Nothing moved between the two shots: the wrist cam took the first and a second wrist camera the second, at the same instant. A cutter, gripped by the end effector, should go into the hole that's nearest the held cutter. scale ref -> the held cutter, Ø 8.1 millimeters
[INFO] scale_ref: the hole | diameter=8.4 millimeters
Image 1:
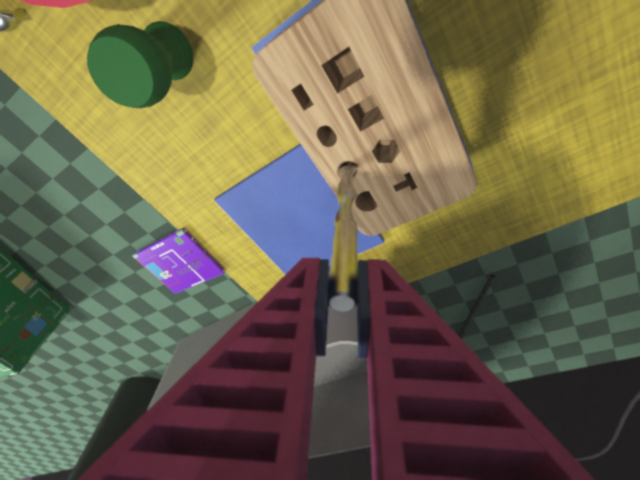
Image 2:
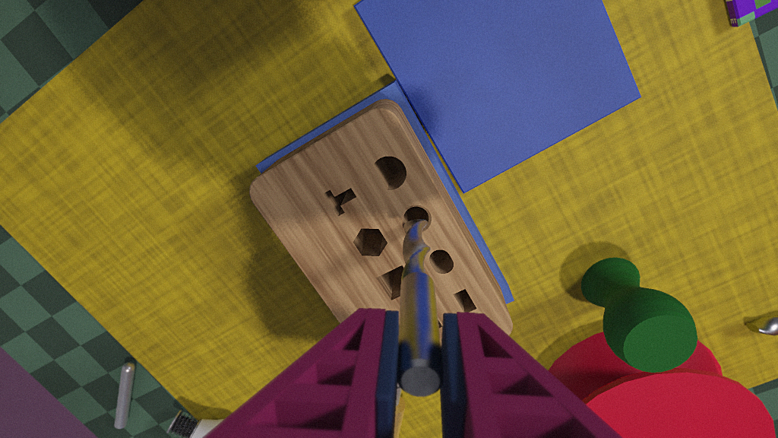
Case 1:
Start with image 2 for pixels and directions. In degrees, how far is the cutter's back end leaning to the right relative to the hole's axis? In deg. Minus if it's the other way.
1

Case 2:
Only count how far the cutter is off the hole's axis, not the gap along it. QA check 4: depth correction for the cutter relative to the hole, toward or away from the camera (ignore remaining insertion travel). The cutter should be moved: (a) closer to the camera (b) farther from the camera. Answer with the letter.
a

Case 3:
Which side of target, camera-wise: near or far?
Far.

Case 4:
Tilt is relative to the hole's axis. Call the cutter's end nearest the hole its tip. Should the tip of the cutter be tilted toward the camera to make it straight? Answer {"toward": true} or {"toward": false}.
{"toward": true}

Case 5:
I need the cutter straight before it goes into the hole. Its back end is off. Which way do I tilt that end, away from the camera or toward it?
Away from the camera.
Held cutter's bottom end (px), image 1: [348, 169]
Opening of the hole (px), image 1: [348, 170]
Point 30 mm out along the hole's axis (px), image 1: [347, 209]
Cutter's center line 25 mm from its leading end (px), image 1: [346, 202]
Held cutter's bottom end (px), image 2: [415, 224]
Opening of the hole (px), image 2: [416, 219]
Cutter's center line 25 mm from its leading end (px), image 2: [416, 257]
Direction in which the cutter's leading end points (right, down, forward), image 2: [0.05, -0.35, 0.94]
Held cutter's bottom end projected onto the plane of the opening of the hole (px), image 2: [415, 223]
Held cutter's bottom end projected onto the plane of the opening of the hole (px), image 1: [348, 168]

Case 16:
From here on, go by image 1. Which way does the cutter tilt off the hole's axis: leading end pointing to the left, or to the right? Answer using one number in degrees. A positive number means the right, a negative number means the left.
1

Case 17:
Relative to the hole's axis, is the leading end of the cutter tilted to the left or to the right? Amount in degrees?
1° right
